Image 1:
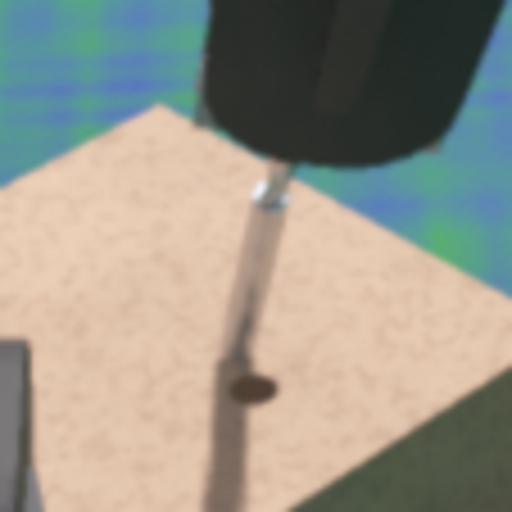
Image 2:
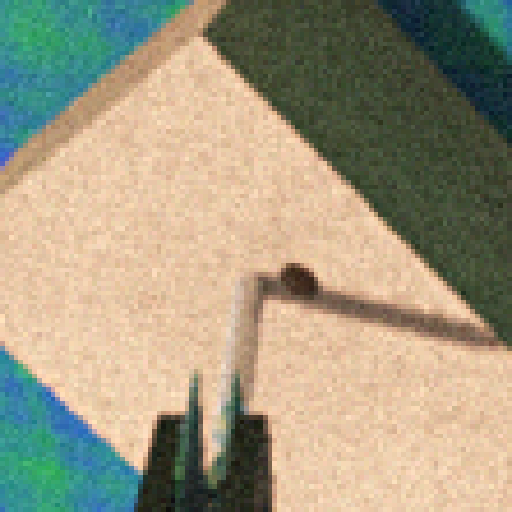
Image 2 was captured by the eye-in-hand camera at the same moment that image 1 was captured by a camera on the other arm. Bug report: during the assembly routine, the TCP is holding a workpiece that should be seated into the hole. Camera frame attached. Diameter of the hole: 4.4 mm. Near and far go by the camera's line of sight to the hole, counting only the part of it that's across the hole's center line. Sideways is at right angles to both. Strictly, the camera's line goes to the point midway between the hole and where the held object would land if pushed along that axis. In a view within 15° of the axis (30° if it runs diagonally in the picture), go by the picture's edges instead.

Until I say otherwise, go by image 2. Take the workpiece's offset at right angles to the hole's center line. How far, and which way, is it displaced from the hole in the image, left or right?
3.7 mm left
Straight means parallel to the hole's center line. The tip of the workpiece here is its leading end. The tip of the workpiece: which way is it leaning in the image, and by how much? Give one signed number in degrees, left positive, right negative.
13°
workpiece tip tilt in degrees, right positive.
-13
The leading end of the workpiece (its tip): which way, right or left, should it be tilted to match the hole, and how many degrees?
Right, 13°
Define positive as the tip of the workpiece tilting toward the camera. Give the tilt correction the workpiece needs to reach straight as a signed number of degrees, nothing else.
19
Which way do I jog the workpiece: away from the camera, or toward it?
toward
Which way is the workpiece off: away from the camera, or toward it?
away
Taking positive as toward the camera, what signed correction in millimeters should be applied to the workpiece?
+4.0 mm
